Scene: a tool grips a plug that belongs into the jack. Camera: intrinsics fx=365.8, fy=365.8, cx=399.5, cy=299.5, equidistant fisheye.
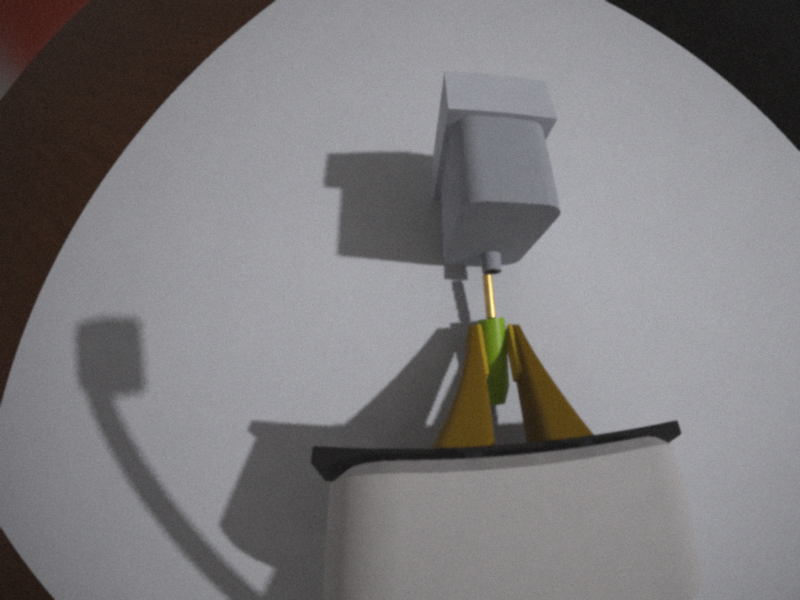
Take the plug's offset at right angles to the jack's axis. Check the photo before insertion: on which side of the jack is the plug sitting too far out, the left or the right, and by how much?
The left, 2 mm
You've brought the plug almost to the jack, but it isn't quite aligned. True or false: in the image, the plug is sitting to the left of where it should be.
True
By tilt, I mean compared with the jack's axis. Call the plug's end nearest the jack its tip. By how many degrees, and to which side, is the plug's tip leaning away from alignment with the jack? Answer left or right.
2 degrees, left
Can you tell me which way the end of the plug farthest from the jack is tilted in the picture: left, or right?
Right
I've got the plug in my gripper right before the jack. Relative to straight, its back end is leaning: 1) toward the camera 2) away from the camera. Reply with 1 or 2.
2
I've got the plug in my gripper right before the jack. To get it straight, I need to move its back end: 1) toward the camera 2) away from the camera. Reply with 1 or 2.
1
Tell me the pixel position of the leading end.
(486, 274)
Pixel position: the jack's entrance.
(491, 271)
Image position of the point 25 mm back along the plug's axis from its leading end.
(492, 336)
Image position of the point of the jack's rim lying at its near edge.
(491, 270)
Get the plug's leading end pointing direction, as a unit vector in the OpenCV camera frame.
[-0.07, -0.99, 0.10]
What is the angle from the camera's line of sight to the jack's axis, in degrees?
73 degrees
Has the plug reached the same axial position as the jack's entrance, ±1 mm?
yes
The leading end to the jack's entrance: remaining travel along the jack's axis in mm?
0 mm
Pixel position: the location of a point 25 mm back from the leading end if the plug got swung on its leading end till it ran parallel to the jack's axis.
(490, 336)
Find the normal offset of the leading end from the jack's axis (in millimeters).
3 mm
